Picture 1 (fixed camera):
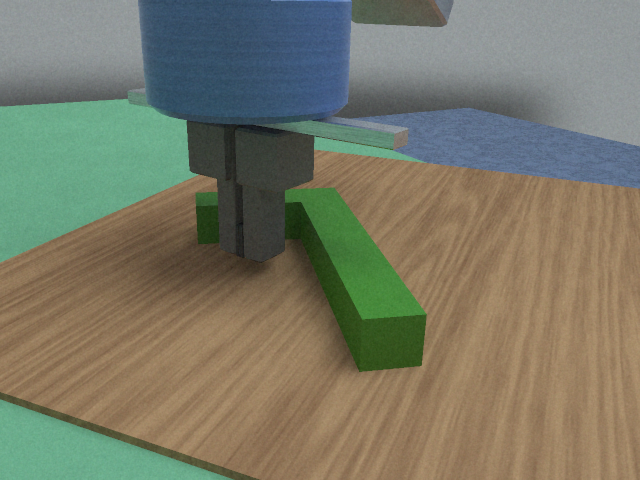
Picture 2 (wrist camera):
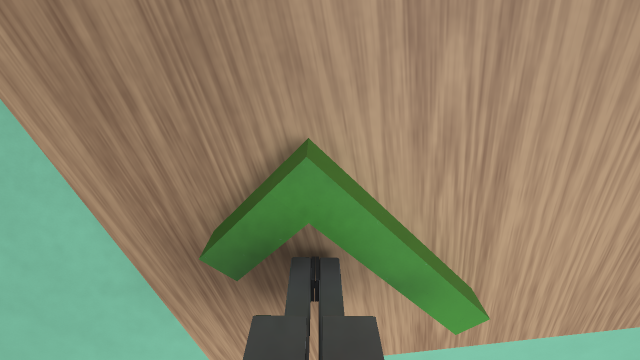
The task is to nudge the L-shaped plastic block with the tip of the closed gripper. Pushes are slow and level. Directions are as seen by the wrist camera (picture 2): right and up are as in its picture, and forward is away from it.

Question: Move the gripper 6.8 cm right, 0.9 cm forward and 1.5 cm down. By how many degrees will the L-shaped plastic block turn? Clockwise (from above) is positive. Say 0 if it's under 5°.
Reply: -13

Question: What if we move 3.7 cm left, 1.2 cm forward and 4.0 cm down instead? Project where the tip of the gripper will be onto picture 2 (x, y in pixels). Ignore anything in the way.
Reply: [249, 331]

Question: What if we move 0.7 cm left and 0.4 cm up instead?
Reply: [302, 258]
